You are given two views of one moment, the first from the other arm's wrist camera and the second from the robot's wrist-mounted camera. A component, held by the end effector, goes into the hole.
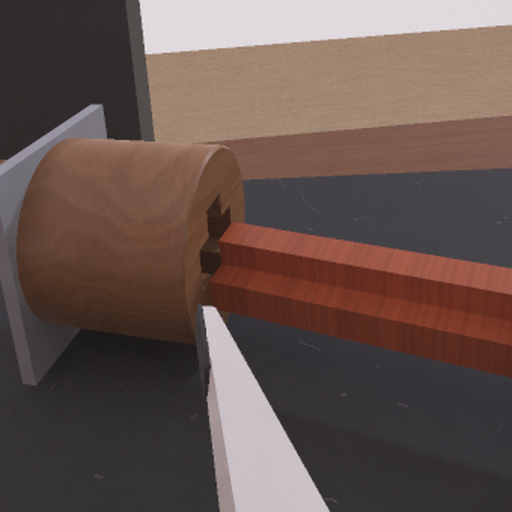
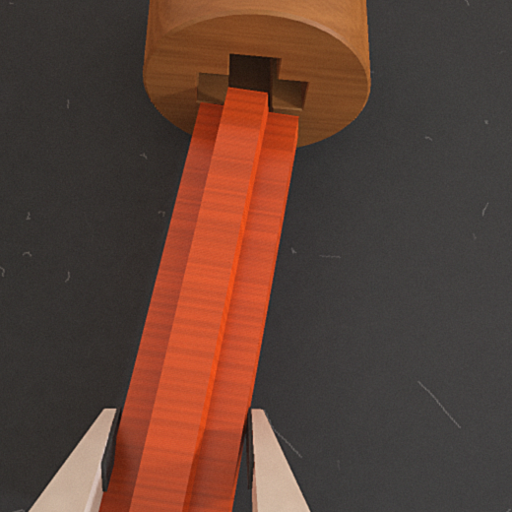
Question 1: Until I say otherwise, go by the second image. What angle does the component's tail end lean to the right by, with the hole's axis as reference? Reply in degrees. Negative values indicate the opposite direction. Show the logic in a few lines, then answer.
Leading end at (250, 120)
50 mm back along its center line: (219, 268)
If it were straight, that would be at (246, 272)
The difference has a component of 28.0 px to the left
At about 3.57 px/mm, that's 28.0 / 3.57 = 7.8 mm
Its tail end leans asin(7.8 / 50) = 9° that way, so its leading end points to the right
Final answer: -9

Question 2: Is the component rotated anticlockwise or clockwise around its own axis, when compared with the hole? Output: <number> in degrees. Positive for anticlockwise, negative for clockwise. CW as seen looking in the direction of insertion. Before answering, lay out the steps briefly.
Across its leading end, its midline runs from (203, 113) to (298, 127)
Matched to the hole, that would run from (202, 110) to (297, 130)
So it's rolled about 6° anticlockwise
Final answer: +6

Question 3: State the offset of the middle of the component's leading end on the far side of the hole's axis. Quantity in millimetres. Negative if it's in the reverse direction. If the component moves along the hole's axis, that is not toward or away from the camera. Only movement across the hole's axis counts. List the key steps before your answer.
The second image: leading end at (250, 120), hole at (251, 92)
The first image: leading end at (231, 267), hole at (217, 245)
Let g be the gap along the axis, d the offset away from the second image's camera, and s the offset to the right in the second image
s ≈ -0.1 mm
In the second image it looks 8.4 mm out along the axis: 0.81 g + 0.58 d = 8.4
In the first image it looks 6.9 mm across the axis (down is positive): 0.83 d - 0.56 s = 6.9
Solving: g = 4.5 mm, d = 8.2 mm
Final answer: +8.2

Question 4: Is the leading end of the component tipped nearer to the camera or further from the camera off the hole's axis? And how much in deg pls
1 deg further

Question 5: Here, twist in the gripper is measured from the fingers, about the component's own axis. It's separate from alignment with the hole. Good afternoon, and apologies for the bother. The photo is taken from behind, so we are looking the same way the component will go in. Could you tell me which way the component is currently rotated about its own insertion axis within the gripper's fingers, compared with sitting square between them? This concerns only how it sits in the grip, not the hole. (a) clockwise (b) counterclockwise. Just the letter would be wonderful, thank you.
b
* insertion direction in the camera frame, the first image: [-0.95, -0.05, 0.29]
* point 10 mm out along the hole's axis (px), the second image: (250, 121)
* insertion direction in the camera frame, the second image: [-0.01, -0.94, 0.34]
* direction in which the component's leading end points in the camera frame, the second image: [0.14, -0.92, 0.36]
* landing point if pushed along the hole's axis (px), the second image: (250, 108)
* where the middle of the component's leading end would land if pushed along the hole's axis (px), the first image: (218, 266)

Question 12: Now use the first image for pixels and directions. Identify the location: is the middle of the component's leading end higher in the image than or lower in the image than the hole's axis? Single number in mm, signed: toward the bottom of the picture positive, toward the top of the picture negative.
+6.9

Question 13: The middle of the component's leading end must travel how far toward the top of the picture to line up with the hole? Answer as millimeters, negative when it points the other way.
+6.9
